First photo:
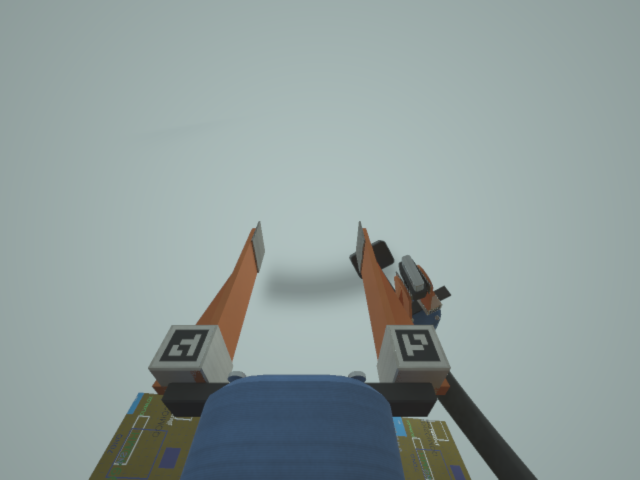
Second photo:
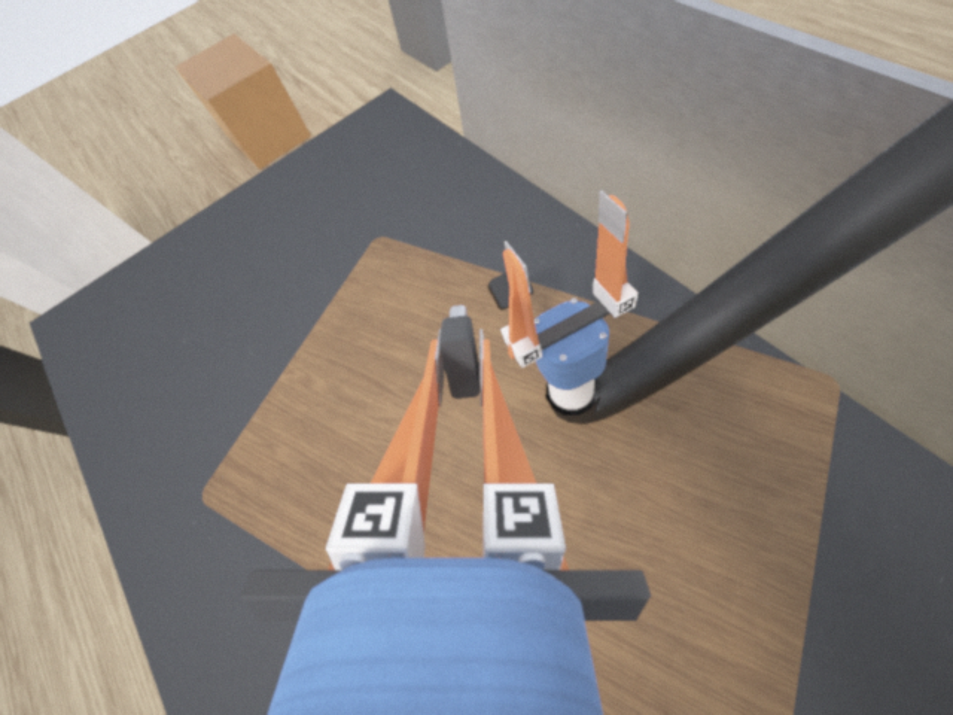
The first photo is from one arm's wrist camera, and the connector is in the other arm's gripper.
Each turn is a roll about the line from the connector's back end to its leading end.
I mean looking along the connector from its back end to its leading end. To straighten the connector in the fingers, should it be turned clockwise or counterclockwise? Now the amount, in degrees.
clockwise, 8.1 deg
